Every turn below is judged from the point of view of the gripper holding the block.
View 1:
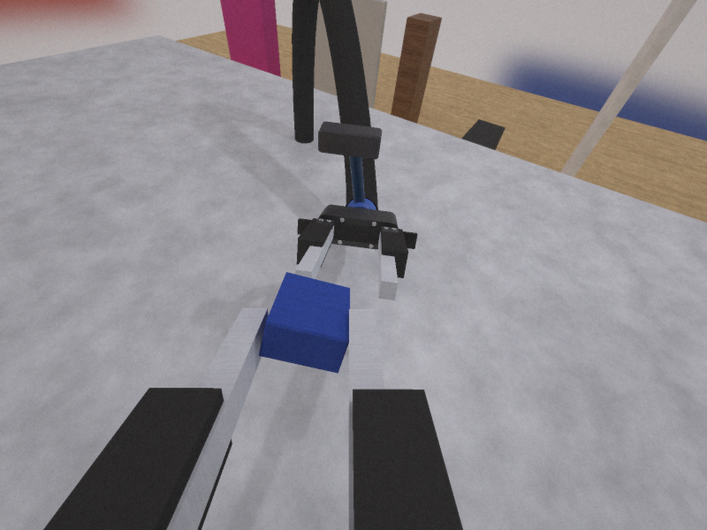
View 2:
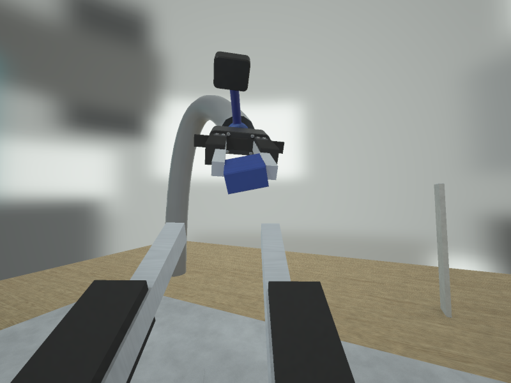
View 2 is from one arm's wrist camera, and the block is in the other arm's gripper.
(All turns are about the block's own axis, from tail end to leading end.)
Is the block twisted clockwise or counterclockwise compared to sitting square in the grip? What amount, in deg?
clockwise, 15 degrees
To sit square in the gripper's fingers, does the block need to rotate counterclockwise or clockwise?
counterclockwise
